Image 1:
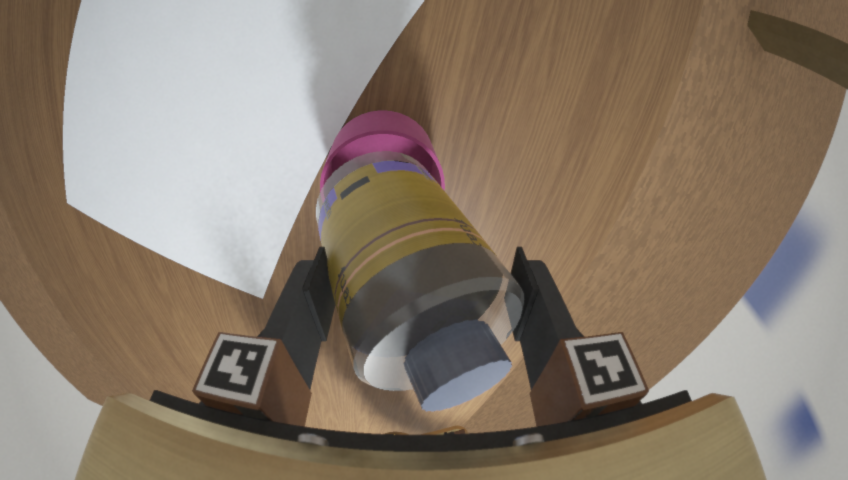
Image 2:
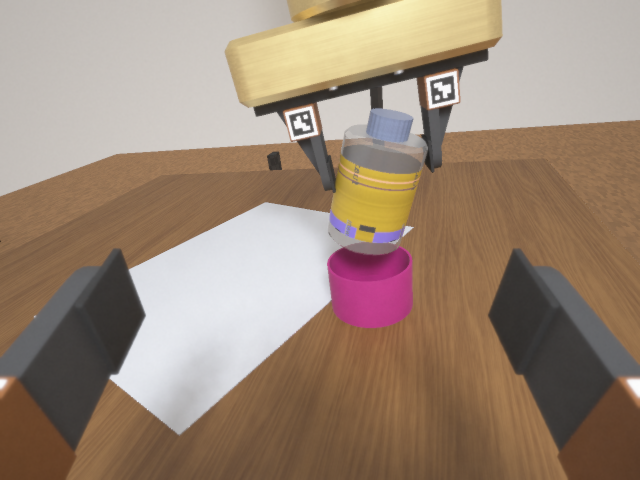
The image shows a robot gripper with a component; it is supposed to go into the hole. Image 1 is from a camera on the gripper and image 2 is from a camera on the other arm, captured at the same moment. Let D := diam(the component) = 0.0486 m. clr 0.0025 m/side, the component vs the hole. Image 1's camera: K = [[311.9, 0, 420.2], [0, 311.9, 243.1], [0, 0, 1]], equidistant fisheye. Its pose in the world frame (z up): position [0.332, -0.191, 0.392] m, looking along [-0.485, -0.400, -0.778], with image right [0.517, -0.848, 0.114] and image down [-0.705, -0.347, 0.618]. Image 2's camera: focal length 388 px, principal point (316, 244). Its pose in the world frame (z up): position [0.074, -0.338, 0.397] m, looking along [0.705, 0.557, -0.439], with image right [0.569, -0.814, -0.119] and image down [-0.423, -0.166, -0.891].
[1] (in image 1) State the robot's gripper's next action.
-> Swing the component's tail end 15° left and 3° toward the camera, pivoting on its leading end. Shift the component 3 mm right and 3 mm away from the camera. Then slide it straight in.
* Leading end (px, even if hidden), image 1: (376, 205)
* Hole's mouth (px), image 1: (382, 190)
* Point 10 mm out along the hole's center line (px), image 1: (382, 202)
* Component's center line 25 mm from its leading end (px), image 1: (395, 244)
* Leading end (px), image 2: (363, 236)
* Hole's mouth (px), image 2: (368, 260)
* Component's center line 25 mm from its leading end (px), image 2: (371, 202)
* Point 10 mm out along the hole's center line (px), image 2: (368, 246)
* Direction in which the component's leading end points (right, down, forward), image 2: [-0.14, 0.85, 0.51]
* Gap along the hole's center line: 17 mm
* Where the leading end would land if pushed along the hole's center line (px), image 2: (364, 258)
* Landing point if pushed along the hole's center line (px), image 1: (376, 185)
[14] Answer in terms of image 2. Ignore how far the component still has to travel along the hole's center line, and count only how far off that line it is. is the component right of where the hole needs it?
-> no
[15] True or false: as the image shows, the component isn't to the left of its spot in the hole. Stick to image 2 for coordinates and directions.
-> False
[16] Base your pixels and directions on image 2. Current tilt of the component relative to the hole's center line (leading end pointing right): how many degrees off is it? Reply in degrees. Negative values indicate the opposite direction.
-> -15
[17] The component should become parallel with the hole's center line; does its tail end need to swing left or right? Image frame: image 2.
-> Left
